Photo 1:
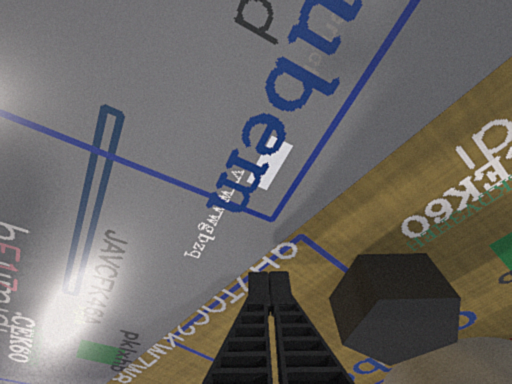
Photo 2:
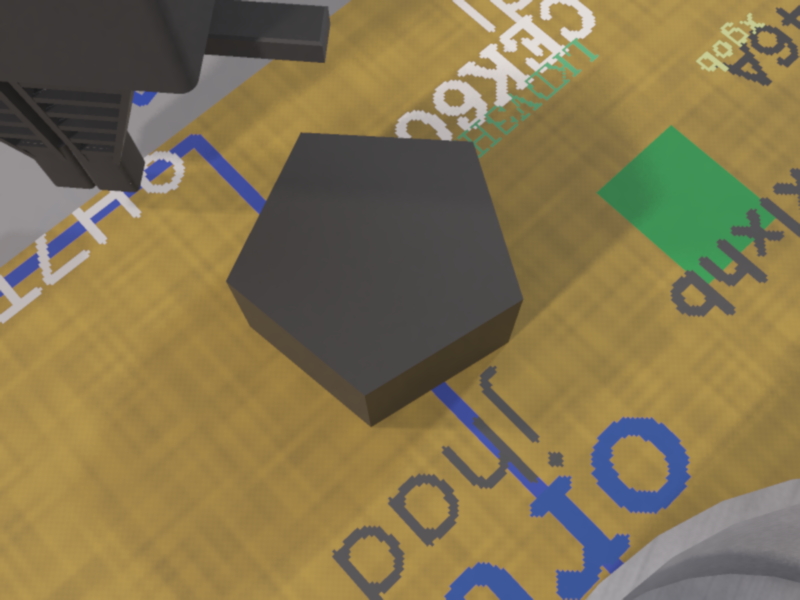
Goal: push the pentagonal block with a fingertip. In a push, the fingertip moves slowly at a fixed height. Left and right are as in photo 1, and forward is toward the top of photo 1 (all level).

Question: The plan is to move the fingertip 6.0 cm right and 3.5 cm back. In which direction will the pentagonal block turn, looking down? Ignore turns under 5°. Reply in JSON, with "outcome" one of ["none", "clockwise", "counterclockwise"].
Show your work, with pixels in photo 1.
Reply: The push goes from (268, 276) to (367, 316).
In photo 1, it goes mostly right.
The center of mass is at (392, 307). Projected to the push's height, it's at (389, 302).
The push's line passes below the center of mass.
Pushing right, below the center of mass, turns it counterclockwise.
Answer: {"outcome": "counterclockwise"}

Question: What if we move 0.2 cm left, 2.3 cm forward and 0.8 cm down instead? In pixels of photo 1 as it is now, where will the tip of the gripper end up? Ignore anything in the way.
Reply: (263, 234)

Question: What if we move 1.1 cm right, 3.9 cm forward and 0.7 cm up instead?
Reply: (296, 226)
